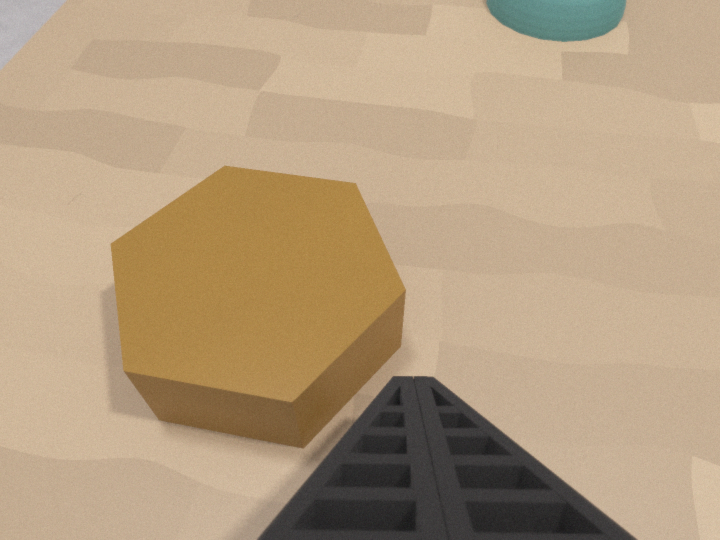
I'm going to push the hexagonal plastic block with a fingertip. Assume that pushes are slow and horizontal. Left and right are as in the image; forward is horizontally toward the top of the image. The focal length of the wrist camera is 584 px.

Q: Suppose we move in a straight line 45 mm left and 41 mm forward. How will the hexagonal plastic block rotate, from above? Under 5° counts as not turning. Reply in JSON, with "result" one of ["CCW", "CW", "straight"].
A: {"result": "straight"}
